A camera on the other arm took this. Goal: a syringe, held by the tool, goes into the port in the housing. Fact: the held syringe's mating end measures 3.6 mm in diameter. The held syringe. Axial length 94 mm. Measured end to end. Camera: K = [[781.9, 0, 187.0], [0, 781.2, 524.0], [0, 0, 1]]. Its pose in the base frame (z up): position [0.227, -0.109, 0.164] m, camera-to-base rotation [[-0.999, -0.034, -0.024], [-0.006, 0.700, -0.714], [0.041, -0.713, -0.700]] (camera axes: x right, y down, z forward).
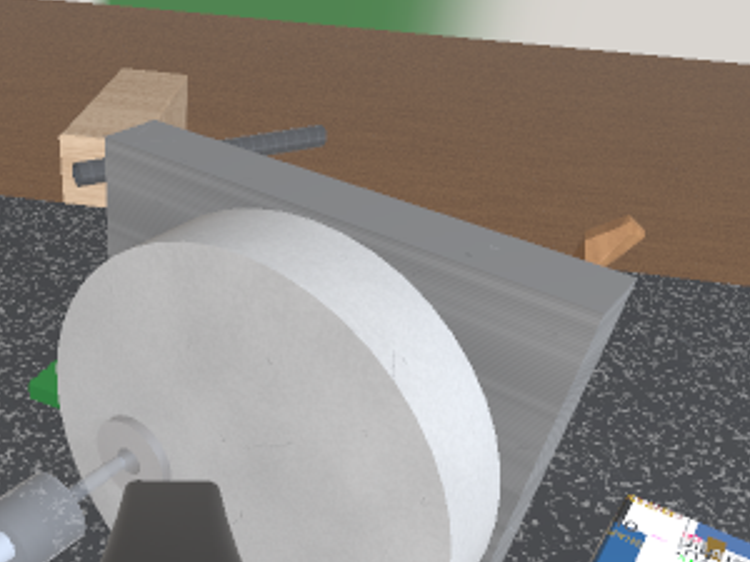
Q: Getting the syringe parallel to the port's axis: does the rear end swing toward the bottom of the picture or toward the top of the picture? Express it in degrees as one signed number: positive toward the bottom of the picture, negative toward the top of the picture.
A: -1
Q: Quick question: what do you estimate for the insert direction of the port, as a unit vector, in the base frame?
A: [-0.64, -0.77, 0.00]
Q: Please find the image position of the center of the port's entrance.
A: (128, 461)
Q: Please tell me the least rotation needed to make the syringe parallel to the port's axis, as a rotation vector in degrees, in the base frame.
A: [2, -1, 1]
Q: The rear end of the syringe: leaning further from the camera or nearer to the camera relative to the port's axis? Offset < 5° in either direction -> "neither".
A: neither
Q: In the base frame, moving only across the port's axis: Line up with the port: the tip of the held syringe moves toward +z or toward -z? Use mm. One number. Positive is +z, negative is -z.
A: 1.2
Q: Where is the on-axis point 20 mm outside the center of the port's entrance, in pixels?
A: (56, 511)
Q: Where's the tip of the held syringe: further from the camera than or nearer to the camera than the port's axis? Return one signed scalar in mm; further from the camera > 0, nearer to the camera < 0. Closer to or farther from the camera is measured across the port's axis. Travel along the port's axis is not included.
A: 2.3
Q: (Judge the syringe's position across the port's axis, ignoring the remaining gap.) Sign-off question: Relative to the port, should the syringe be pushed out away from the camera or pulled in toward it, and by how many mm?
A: In toward the camera, 2.3 mm
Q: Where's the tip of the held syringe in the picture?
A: (120, 461)
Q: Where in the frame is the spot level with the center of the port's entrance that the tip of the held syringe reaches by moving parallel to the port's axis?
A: (121, 461)
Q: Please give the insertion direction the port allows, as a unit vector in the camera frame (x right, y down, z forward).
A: [0.64, -0.52, 0.57]
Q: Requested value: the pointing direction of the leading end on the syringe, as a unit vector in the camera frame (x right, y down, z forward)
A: [0.65, -0.54, 0.53]
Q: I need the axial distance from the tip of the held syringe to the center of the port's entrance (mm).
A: 0.2
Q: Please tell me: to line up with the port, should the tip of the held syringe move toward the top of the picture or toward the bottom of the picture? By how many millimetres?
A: 0.9 mm down
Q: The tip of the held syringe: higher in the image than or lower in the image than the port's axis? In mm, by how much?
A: 0.9 mm higher
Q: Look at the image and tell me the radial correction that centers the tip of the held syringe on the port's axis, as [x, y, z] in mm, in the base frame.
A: [-1.7, 1.4, 1.2]
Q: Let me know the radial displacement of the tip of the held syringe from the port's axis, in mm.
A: 2.5
